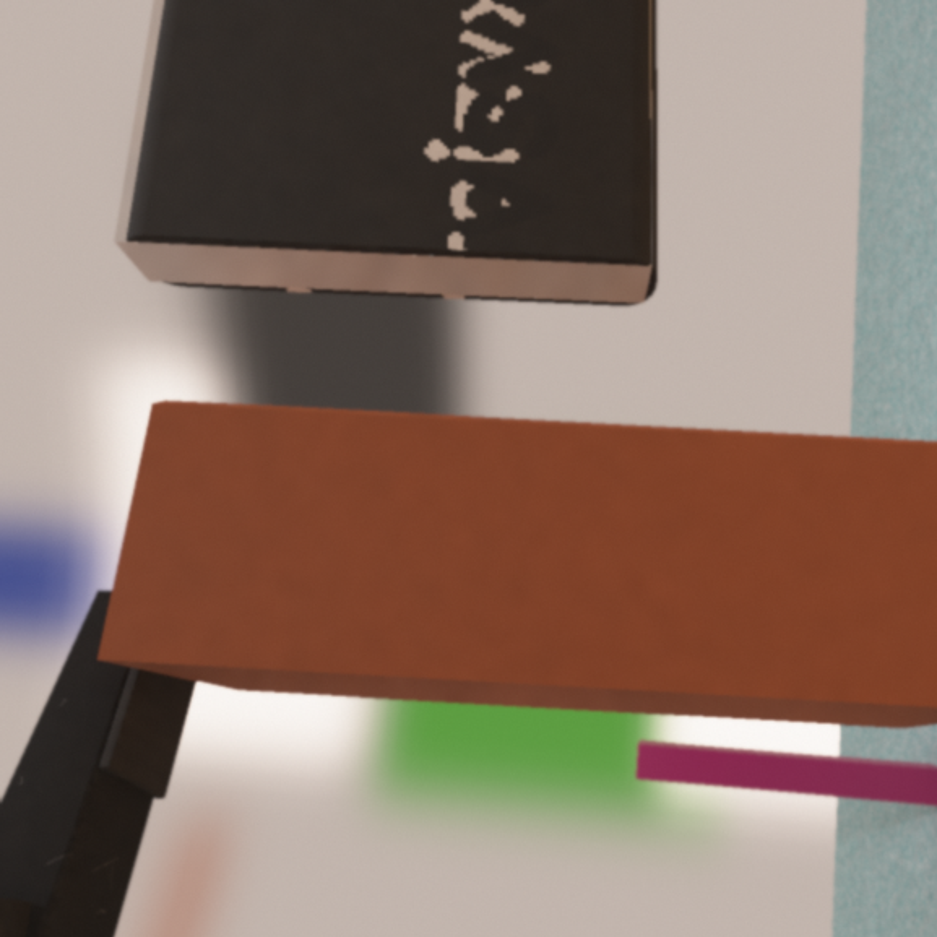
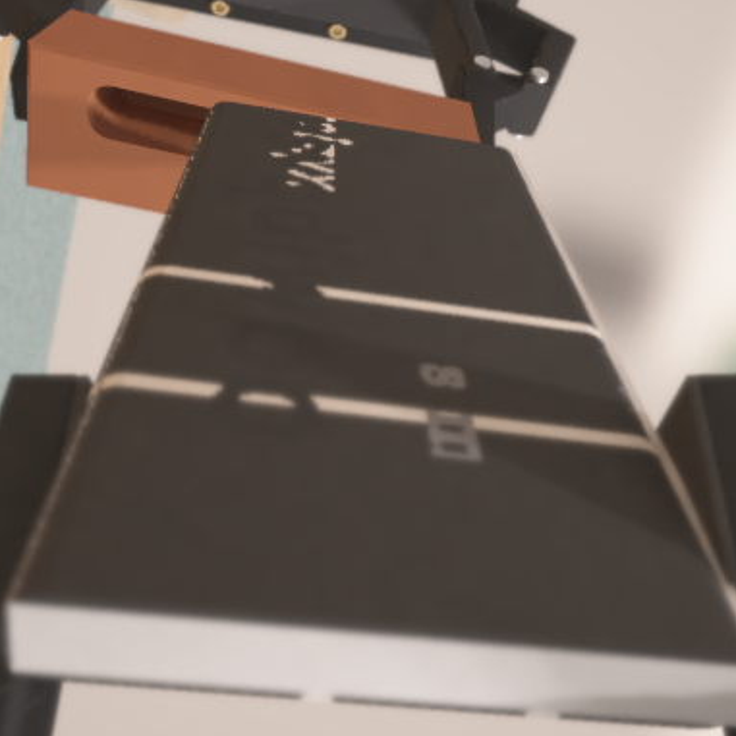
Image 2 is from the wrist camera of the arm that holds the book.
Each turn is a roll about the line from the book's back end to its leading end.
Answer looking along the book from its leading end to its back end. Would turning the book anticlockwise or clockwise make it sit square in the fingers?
clockwise

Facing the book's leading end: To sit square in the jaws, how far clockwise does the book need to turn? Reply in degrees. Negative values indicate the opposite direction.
10

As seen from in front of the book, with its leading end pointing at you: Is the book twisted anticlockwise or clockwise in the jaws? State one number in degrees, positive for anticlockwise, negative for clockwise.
10

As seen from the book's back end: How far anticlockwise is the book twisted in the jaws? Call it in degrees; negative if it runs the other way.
-10
